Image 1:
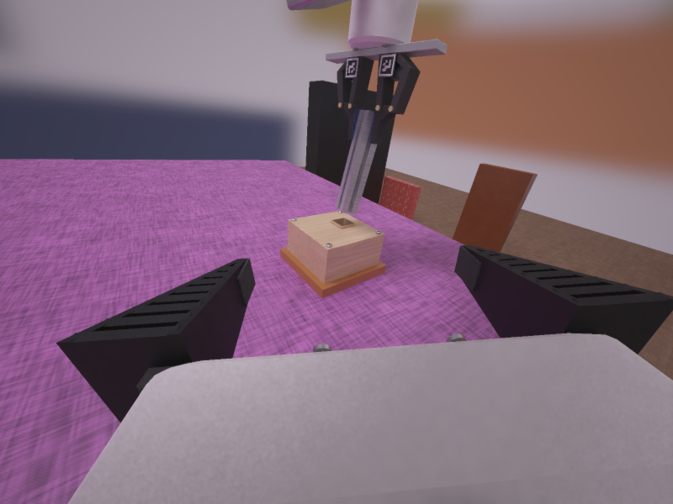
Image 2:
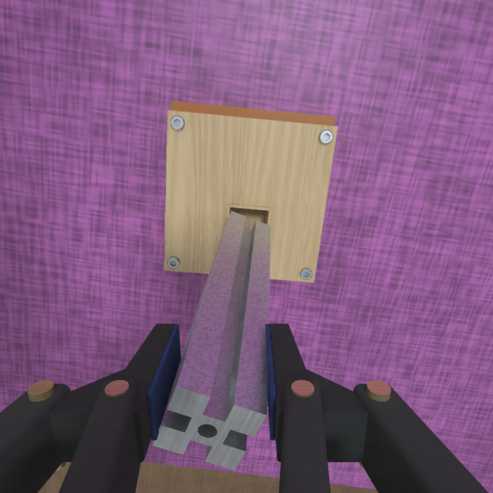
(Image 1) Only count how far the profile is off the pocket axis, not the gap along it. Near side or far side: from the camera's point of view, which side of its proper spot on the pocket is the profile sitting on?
Near side
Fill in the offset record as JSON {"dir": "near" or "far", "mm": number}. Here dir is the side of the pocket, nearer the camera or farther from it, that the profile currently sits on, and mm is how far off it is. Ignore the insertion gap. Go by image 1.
{"dir": "near", "mm": 1.0}
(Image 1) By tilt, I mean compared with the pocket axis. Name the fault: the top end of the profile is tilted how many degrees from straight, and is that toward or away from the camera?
4 degrees away from the camera
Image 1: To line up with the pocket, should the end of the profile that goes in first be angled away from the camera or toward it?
away
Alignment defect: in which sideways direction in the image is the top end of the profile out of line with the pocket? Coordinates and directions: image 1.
Right
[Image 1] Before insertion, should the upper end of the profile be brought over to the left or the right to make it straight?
left
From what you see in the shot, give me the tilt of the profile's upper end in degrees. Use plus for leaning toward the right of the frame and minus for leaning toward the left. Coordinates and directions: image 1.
8°
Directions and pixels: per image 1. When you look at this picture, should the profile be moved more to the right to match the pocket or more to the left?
left
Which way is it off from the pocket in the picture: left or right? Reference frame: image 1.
Right
